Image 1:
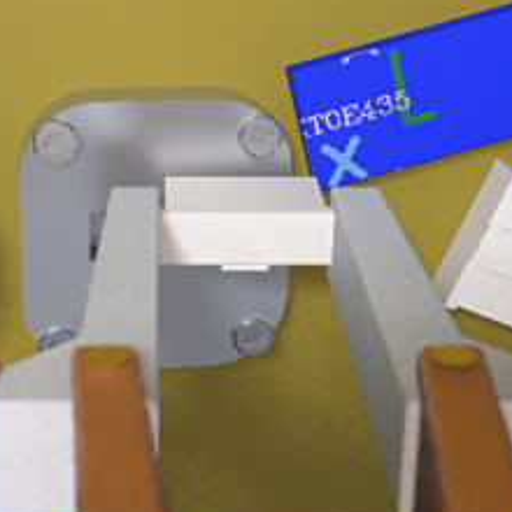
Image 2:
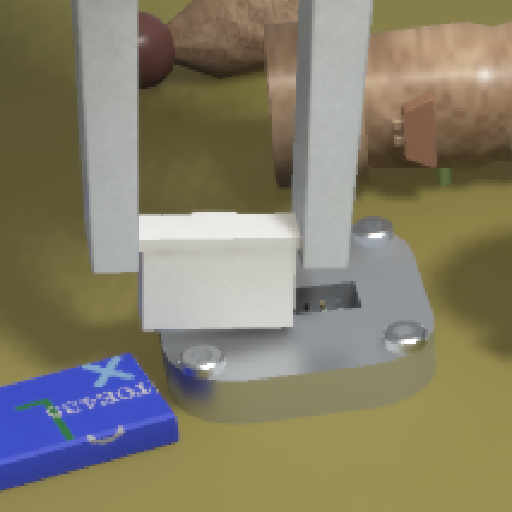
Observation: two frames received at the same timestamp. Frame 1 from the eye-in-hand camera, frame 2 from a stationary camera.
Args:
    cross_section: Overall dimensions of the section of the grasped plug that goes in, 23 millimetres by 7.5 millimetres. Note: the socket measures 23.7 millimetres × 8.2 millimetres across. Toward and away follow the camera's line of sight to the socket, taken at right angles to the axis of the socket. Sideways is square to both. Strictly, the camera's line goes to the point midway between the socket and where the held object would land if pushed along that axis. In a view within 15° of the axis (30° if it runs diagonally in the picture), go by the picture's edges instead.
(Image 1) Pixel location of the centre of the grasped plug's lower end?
(239, 198)
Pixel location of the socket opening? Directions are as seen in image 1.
(165, 233)
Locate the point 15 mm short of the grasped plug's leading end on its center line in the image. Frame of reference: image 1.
(245, 236)
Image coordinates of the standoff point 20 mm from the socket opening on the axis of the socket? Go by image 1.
(182, 286)
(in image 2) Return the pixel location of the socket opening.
(283, 303)
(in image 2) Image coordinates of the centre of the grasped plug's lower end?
(215, 318)
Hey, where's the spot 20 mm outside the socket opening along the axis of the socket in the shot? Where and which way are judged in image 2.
(272, 189)
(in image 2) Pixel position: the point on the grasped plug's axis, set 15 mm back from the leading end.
(217, 231)
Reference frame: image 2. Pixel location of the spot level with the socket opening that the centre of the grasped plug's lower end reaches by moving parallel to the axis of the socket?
(217, 332)
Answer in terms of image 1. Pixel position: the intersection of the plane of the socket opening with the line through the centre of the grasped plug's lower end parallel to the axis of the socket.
(236, 193)
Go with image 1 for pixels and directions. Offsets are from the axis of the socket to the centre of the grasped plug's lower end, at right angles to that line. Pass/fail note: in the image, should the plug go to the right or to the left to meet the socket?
To the left
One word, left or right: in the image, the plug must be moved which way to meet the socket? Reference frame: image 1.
left
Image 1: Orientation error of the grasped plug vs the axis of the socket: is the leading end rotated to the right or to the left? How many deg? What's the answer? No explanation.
right, 6°
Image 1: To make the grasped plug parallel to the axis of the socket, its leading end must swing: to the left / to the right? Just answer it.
left
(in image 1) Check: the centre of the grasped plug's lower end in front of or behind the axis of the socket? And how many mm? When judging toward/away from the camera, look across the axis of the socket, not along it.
in front, 1.8 mm
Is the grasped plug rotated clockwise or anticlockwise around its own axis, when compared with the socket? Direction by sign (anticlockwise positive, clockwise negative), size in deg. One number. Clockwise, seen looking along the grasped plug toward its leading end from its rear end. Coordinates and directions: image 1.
+1
